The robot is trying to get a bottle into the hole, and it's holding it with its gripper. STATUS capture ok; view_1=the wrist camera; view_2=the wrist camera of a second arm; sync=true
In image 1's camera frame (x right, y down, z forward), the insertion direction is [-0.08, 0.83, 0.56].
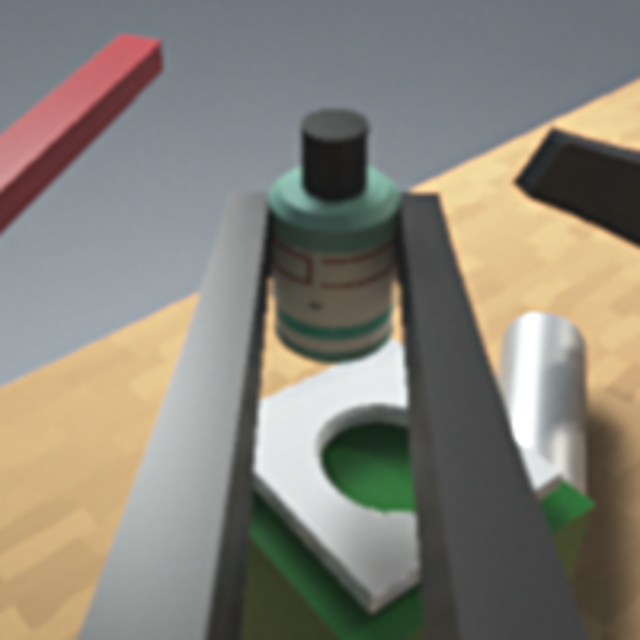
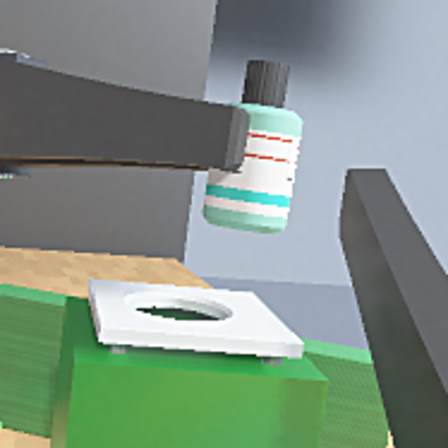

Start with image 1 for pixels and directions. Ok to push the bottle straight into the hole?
Not yet. Swing the bottle's top 5° right, pivoting on its bottom. Shift the bottle 14.0 mm right and 8.0 mm toward the camera. Then push it straight in.
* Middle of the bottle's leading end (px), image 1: x=333, y=333
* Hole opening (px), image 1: x=388, y=455
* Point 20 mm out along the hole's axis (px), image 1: x=402, y=379
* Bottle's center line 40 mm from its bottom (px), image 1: x=334, y=147
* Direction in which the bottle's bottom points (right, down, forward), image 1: [0.01, 0.82, 0.57]
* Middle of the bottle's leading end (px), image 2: x=242, y=228
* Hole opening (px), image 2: x=178, y=305
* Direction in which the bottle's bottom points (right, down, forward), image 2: [-0.15, 0.99, 0.07]
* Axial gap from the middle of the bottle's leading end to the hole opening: 22.0 mm
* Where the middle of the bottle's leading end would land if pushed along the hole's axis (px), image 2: x=231, y=307
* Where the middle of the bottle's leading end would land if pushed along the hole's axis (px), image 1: x=324, y=417
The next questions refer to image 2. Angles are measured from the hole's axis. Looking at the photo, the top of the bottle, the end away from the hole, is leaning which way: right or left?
right
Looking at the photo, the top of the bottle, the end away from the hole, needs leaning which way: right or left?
left
